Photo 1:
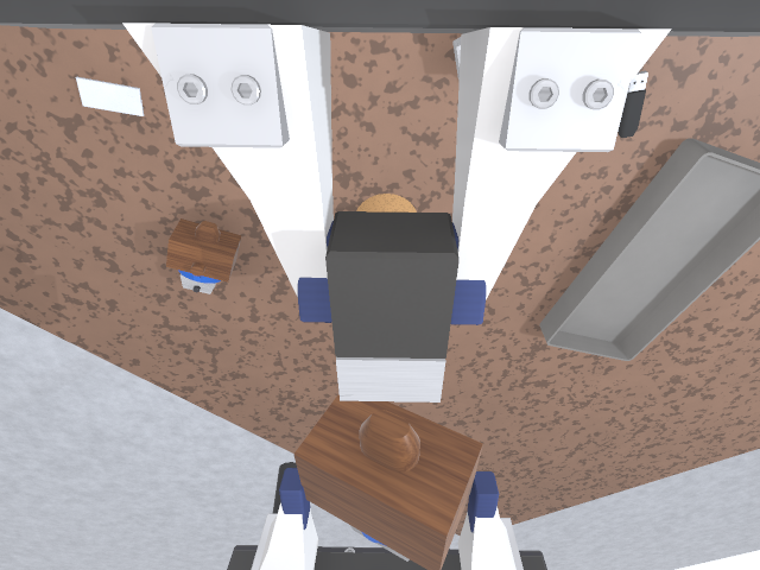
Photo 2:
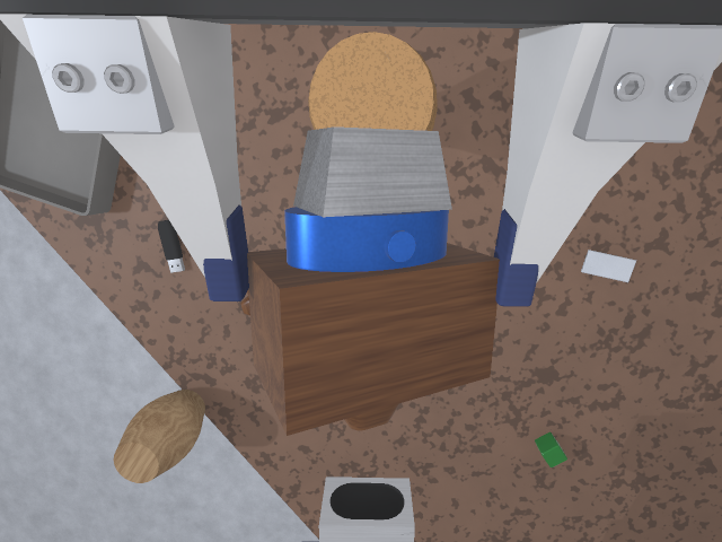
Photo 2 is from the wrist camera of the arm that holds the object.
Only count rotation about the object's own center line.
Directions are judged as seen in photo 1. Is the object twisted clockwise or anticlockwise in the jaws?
Clockwise
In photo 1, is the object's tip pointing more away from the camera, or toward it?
Toward
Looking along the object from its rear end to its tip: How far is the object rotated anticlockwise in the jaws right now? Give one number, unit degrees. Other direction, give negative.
27
